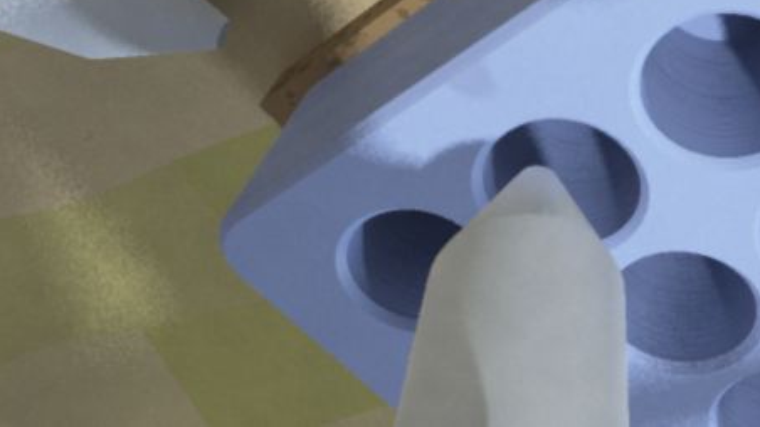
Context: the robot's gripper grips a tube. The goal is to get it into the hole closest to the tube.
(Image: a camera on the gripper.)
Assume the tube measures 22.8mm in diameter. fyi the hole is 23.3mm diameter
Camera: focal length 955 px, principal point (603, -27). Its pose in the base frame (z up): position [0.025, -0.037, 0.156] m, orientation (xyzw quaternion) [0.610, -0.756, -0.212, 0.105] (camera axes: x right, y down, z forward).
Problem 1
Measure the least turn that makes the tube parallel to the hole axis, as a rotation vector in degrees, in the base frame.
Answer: [-6, 0, 0]

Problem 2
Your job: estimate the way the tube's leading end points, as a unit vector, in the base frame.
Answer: [0.00, 0.10, -0.99]

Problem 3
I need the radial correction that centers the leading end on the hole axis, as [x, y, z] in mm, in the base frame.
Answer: [-7.1, -0.2, 0.0]

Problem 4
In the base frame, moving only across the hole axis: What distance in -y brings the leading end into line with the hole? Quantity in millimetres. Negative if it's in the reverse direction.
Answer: 0

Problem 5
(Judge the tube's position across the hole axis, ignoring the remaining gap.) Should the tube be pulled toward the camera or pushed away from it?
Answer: pushed

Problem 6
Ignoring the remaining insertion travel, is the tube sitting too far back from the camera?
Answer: No.

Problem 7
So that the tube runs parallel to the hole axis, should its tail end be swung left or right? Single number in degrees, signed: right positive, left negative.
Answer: -5.2

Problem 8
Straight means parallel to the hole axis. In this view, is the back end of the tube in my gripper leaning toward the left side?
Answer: No

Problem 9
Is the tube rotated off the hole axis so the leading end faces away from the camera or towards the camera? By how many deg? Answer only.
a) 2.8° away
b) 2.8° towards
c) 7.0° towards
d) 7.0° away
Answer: a

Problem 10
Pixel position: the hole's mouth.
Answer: (559, 190)

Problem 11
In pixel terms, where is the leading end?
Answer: (537, 183)

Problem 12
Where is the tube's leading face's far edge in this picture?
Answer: (533, 199)

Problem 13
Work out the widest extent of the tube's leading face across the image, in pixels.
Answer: 42 px

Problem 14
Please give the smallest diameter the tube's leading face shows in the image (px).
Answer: 34 px

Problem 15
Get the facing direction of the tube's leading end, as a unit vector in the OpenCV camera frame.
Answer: [0.00, -0.43, 0.90]

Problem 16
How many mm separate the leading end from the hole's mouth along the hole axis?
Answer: 7 mm

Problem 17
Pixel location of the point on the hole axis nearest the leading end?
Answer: (552, 223)

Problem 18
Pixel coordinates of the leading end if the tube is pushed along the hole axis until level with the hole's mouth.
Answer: (545, 151)

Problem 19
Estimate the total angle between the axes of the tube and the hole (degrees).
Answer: 6.0°
